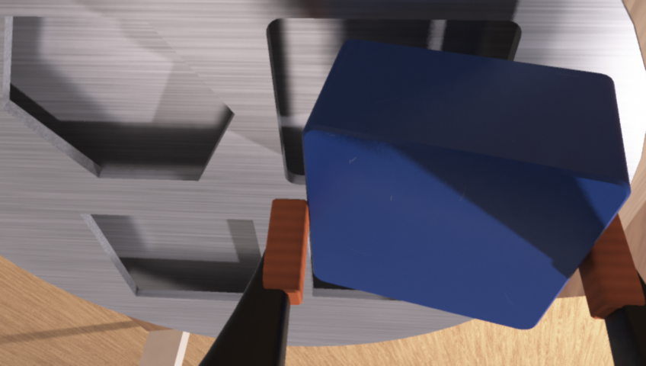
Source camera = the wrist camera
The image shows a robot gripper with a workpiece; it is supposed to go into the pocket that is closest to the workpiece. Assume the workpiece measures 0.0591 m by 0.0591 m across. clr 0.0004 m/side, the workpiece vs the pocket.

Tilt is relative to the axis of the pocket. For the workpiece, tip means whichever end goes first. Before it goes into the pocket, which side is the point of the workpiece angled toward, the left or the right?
It's angled toward the right.
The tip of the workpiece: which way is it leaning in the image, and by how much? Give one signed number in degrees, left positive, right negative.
-12°
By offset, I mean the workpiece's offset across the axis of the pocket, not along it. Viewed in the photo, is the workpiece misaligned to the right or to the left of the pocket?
Right
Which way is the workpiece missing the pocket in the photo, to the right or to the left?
It's missing it to the right.
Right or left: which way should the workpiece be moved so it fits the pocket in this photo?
left
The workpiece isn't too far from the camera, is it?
Yes, it is.
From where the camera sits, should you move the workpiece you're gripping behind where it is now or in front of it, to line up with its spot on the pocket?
In front
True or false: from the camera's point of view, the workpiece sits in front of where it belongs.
False
